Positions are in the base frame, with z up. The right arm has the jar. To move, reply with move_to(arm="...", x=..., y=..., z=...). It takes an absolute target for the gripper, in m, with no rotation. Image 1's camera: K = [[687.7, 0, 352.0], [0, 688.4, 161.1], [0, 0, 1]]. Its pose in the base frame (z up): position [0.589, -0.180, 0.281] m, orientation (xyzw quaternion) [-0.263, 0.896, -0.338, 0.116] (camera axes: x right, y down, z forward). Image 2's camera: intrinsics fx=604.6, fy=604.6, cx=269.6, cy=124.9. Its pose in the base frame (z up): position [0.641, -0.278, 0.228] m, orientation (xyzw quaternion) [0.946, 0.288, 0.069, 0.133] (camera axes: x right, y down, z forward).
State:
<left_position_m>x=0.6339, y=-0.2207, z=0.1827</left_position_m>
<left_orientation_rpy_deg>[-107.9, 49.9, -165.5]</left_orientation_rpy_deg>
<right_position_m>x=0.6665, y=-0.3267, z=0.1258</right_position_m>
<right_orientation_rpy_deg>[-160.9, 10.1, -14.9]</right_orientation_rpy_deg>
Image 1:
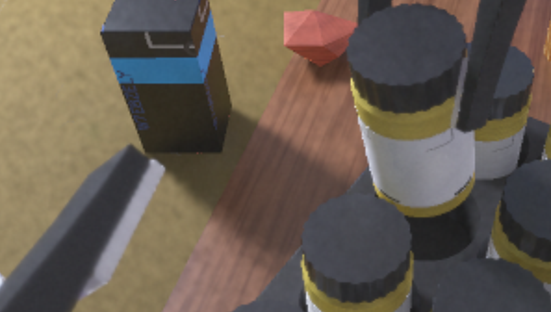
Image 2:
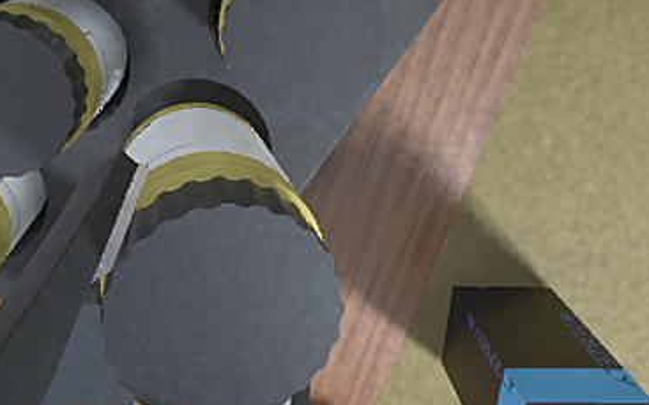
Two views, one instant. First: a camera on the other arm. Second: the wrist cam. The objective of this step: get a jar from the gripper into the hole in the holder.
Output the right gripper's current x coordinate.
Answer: 0.6665

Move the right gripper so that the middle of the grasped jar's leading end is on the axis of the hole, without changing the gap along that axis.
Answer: move_to(arm="right", x=0.6674, y=-0.3309, z=0.1258)

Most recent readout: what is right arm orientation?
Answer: [-160.9, 10.1, -14.9]

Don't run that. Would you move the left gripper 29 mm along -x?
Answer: move_to(arm="left", x=0.6049, y=-0.2207, z=0.1827)
